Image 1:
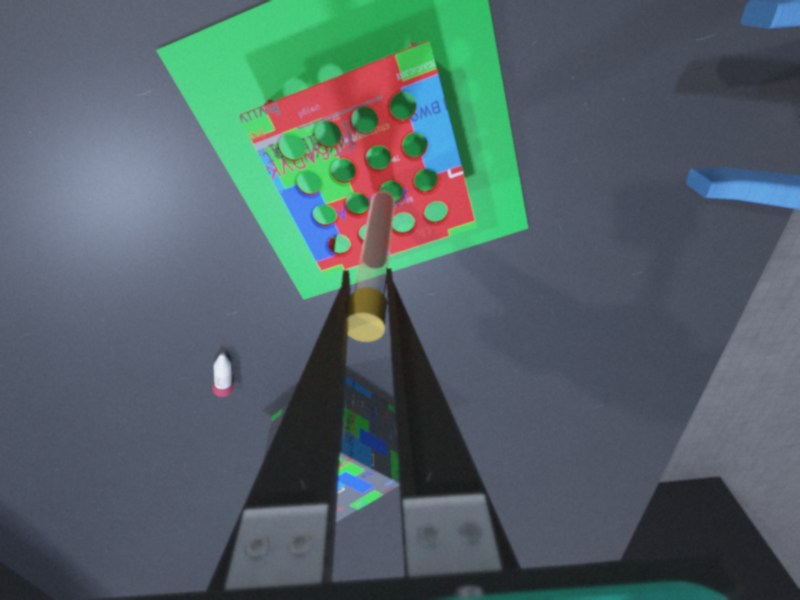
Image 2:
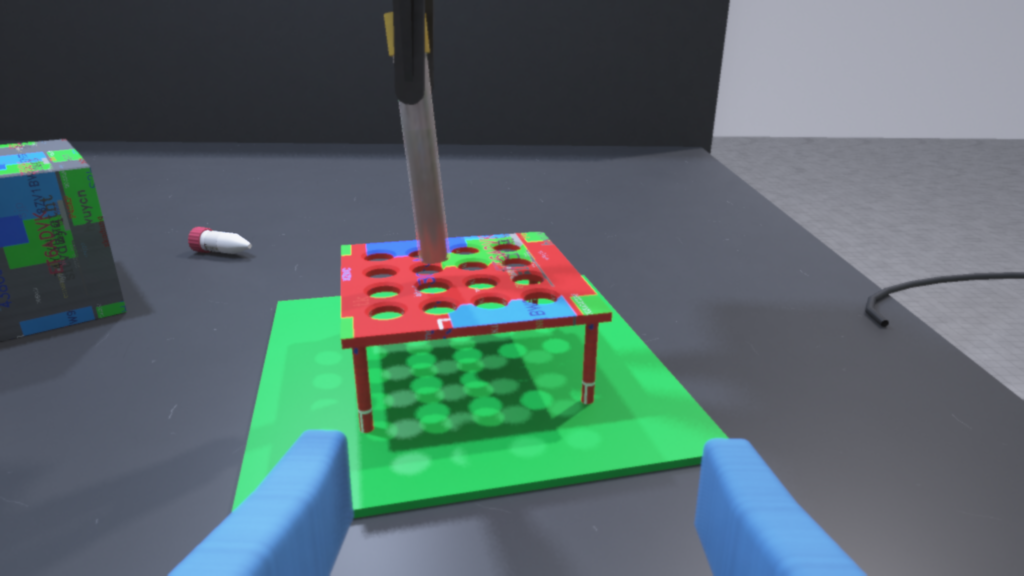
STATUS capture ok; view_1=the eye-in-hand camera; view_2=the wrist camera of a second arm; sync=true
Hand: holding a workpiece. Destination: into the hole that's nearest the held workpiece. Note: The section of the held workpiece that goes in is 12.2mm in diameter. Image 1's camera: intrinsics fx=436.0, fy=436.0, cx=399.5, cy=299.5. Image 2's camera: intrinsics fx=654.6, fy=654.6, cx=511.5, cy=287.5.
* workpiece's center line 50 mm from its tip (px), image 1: [374, 258]
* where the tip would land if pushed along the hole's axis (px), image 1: [383, 193]

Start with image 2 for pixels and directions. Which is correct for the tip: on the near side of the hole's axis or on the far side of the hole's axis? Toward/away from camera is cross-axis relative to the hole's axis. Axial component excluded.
far side

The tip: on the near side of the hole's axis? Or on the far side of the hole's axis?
far side
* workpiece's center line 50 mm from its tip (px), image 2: [419, 131]

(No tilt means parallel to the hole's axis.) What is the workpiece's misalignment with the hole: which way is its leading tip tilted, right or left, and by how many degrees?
Right, 4 degrees

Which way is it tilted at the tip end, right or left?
right
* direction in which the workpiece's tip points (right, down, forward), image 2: [0.09, 0.95, 0.29]
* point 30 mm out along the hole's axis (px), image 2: [429, 212]

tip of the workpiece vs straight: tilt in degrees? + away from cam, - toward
-7°
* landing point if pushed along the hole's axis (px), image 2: [435, 280]
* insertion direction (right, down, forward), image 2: [-0.01, 0.92, 0.40]
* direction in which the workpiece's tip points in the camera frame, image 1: [0.05, -0.67, 0.74]
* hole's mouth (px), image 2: [433, 285]
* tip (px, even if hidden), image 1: [383, 200]
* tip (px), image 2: [435, 260]
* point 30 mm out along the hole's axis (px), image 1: [394, 218]
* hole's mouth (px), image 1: [391, 193]
